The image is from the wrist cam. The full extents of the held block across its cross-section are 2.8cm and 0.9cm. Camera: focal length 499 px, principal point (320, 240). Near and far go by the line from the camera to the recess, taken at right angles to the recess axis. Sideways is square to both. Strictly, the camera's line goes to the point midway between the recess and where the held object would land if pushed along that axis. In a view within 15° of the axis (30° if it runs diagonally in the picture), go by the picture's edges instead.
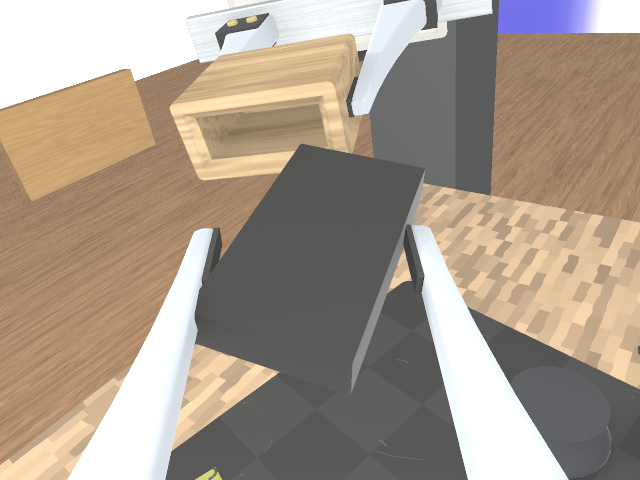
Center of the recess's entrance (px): (259, 136)
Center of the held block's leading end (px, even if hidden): (361, 170)
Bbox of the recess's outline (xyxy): [192, 105, 326, 163]
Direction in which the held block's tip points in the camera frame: [0.35, -0.67, 0.65]
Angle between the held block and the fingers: 23°
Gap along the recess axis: 0.0055 m
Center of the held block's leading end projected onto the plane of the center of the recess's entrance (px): (364, 158)
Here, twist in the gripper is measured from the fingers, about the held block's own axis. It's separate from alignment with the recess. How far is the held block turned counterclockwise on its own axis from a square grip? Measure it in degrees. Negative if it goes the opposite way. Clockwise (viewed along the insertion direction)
1
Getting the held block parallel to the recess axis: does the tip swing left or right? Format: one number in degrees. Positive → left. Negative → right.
7
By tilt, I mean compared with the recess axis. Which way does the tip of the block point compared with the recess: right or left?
Right
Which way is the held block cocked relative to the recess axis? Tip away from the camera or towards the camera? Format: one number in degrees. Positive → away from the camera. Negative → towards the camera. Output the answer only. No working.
-9
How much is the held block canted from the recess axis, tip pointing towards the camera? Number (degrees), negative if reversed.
9
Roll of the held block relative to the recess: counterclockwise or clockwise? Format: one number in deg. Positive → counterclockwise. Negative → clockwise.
-13
